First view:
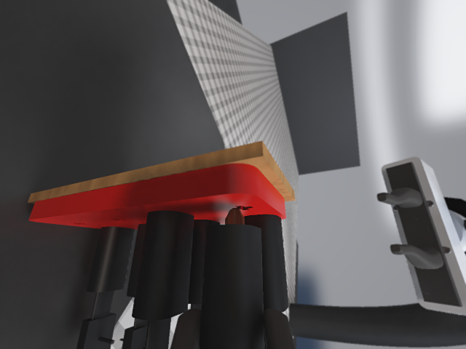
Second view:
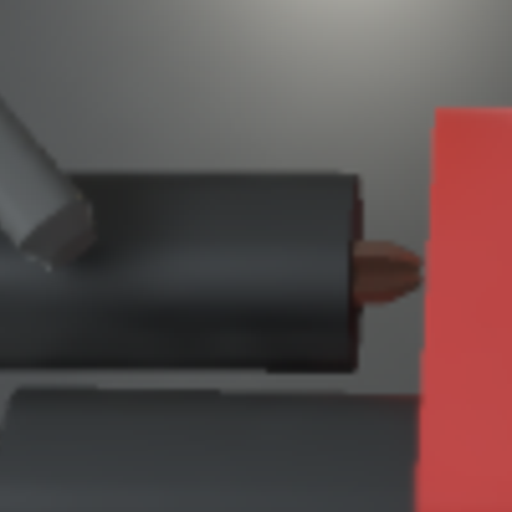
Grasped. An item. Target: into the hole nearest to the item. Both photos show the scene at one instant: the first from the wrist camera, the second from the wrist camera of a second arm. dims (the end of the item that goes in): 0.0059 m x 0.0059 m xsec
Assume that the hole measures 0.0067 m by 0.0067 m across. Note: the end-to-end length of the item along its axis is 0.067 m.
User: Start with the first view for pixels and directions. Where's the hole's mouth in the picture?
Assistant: (242, 208)
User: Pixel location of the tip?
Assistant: (235, 209)
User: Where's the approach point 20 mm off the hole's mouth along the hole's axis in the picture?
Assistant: (243, 277)
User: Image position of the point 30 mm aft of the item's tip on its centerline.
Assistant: (233, 325)
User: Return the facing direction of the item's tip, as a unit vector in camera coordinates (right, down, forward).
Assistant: [0.02, -0.93, 0.36]
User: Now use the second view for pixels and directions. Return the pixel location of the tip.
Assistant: (420, 272)
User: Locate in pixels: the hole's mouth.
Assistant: (430, 293)
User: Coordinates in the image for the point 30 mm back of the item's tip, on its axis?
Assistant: (73, 270)
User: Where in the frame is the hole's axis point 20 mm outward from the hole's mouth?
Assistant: (193, 288)
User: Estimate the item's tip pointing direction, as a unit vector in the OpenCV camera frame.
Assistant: [1.00, 0.00, -0.03]
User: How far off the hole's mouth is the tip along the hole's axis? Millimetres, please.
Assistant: 1.0 mm
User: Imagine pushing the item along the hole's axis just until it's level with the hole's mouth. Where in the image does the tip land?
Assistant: (432, 272)
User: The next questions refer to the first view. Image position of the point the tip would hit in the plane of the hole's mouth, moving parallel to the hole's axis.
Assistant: (235, 206)
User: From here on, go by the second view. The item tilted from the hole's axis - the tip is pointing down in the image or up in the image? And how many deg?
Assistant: up, 1°
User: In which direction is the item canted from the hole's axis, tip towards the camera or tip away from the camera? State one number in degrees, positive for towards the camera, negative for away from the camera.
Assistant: 1
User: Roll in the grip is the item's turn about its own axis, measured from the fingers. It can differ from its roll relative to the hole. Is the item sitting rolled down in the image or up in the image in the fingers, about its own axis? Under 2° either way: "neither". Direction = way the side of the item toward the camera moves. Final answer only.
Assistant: up
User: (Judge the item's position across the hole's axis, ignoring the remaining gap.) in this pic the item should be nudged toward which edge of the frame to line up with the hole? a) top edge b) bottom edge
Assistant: b
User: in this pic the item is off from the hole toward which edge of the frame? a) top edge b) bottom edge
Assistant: a
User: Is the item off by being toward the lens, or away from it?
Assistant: Away from the lens, 3.1 mm.
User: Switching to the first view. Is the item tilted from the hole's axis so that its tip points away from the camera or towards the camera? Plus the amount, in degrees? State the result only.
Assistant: towards, 1°
